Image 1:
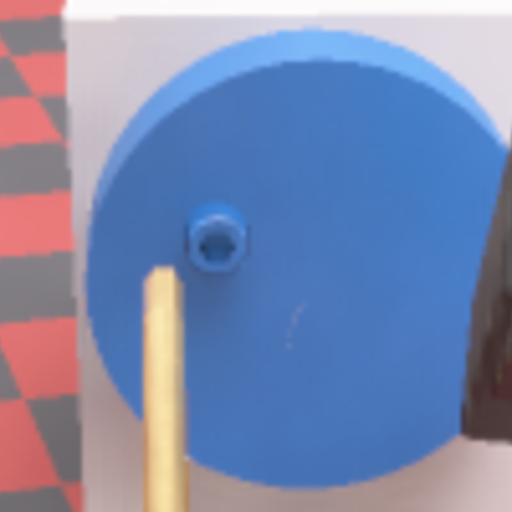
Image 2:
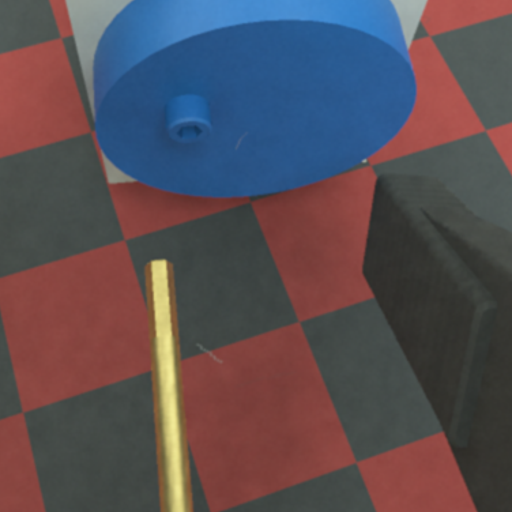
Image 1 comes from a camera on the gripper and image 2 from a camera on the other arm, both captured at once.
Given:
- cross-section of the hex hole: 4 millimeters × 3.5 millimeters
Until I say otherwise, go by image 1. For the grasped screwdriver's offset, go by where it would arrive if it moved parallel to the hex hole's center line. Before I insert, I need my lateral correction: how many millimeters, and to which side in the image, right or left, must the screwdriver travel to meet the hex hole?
6 mm, right

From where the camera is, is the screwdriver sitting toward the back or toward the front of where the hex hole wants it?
front

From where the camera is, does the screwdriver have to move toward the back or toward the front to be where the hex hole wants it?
back

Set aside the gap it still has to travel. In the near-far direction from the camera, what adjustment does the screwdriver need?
Move it farther from the camera.
